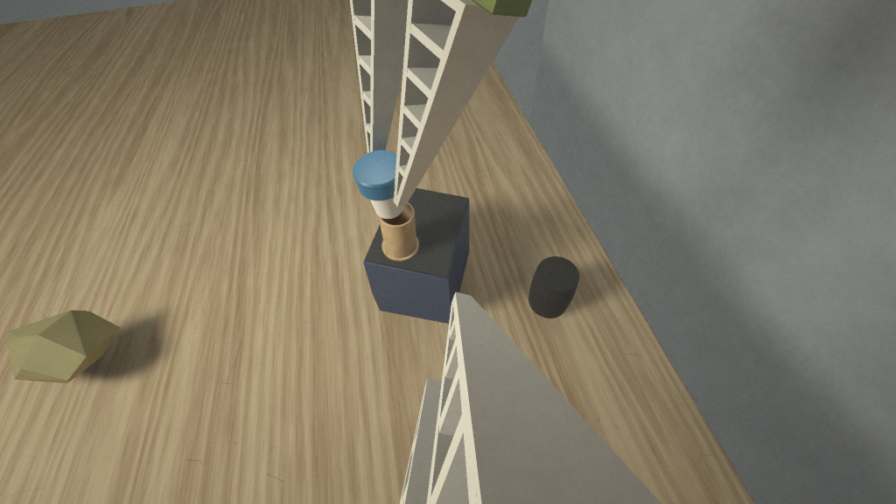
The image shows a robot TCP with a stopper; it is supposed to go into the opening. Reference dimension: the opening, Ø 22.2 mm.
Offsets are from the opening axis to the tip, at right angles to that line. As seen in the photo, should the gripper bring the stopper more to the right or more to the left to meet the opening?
It should bring it more to the right.
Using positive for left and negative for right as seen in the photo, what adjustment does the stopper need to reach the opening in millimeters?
-4 mm
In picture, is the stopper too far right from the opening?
No
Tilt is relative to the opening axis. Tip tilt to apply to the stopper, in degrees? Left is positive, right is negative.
+5.0°
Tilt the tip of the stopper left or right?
Left
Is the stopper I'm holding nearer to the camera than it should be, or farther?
It's nearer than it should be.
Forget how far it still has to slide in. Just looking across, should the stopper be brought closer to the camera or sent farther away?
farther away
